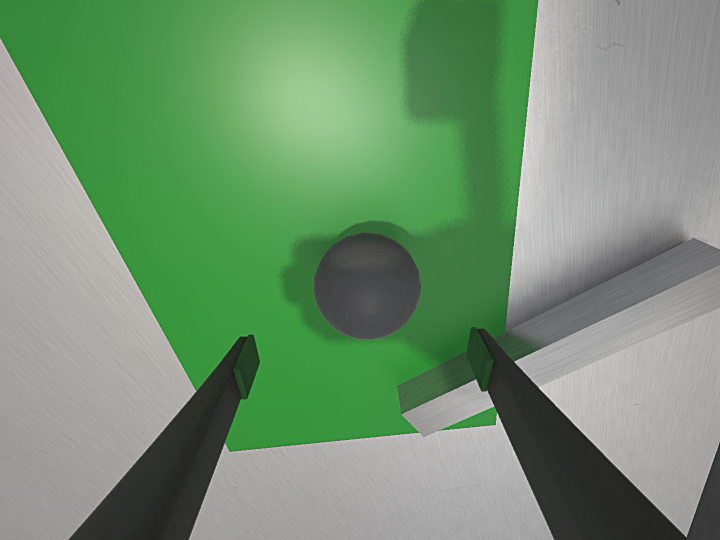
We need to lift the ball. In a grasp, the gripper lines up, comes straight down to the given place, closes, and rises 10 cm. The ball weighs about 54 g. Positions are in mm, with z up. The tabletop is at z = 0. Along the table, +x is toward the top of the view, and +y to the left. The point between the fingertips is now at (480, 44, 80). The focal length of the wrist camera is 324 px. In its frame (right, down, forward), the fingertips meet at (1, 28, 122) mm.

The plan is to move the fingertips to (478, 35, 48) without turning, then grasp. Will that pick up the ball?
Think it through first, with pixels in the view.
Open fingertips: (294, 303) and (463, 298)
Their height above the table: 48 mm
Way in: clear.
The fingers overlap it by 8 mm from their tips.
They meet a corner or a slope.
That's too steep for friction to hold.
Answer: No
